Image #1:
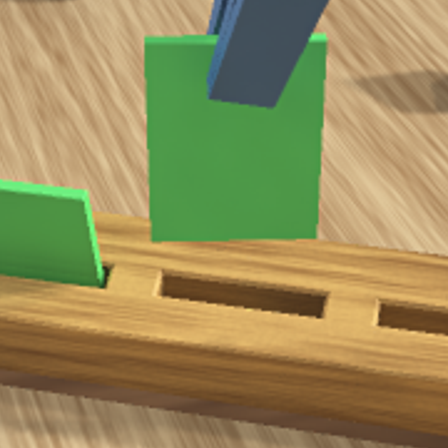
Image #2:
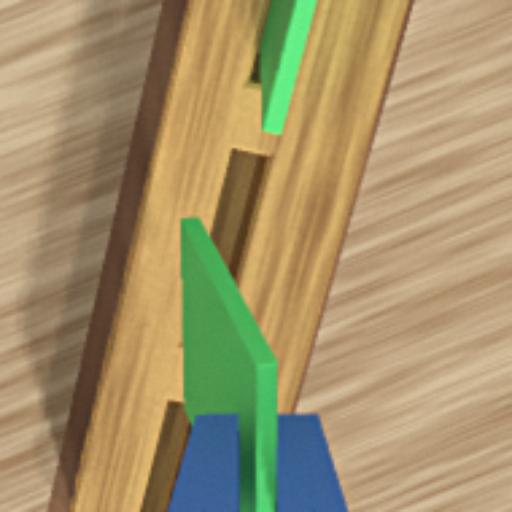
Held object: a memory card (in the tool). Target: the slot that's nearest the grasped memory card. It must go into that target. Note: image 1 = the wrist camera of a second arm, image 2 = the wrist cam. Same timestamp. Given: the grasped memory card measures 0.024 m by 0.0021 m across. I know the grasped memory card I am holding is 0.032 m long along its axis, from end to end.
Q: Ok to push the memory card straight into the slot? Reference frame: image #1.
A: Not yet. Swing the memory card's back end 4° to the left and 15° nearer to the camera, pivoting on its leading end. Turn it 14° clockwise, as seen from its back end. Shift the memory card 3.4 mm further from the camera. Then push it straight in.

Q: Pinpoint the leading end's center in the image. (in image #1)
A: (233, 237)

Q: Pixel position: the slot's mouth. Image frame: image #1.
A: (240, 293)

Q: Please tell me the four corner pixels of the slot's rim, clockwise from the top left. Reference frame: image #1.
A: (162, 272), (326, 293), (321, 316), (155, 293)

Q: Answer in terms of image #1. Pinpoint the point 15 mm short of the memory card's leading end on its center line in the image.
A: (234, 148)

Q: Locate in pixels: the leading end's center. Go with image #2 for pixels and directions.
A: (190, 313)

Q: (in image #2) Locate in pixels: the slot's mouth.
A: (224, 252)

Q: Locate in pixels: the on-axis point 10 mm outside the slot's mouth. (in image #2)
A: (223, 287)

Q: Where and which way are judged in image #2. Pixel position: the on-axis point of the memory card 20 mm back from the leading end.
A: (235, 407)

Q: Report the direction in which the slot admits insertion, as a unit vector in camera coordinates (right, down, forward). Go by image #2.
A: [0.01, -0.39, 0.92]

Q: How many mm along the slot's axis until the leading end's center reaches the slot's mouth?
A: 17.9 mm

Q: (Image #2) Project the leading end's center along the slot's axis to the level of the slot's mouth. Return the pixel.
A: (195, 249)

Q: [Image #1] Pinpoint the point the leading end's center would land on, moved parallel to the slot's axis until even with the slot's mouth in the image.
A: (238, 311)

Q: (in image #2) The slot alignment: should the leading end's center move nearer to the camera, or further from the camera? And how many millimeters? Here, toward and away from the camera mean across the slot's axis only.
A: 0.2 mm further

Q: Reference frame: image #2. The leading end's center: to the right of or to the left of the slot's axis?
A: Left
